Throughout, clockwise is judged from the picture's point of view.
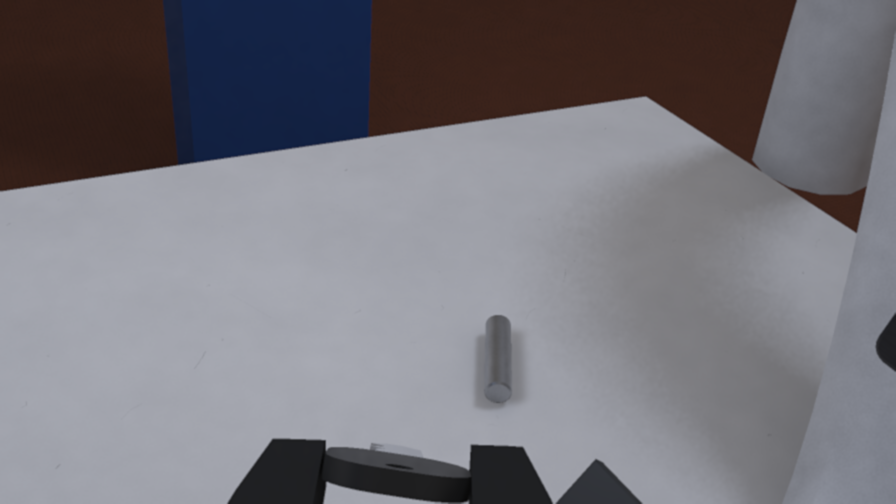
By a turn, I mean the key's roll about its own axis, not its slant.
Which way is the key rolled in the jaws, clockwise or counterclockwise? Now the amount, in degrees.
7 degrees clockwise
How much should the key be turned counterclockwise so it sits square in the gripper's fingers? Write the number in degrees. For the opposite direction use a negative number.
7
